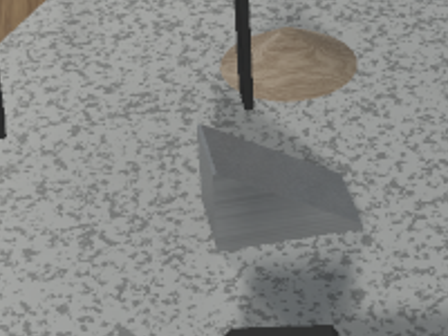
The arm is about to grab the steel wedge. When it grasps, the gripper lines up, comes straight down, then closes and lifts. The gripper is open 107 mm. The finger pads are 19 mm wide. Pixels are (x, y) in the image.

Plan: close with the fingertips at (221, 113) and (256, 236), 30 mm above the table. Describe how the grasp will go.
It's held firmly, and lifts cleanly.
